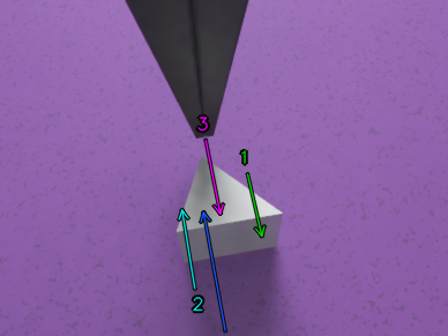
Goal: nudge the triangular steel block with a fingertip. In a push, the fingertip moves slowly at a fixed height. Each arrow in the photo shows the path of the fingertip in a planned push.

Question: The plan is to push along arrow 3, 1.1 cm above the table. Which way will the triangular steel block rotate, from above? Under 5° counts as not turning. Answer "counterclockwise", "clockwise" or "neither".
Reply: counterclockwise
